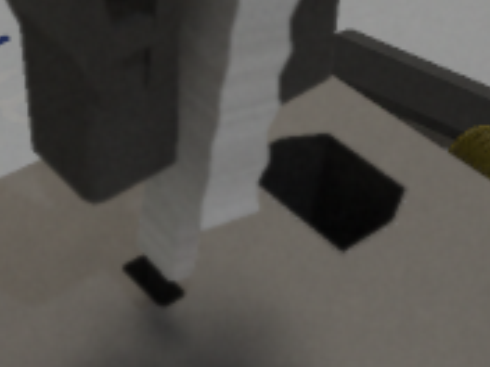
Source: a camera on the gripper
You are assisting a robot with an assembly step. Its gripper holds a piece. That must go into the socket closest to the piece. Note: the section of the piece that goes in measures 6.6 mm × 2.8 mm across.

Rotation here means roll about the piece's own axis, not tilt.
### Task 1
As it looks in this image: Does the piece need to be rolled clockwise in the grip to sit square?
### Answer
No
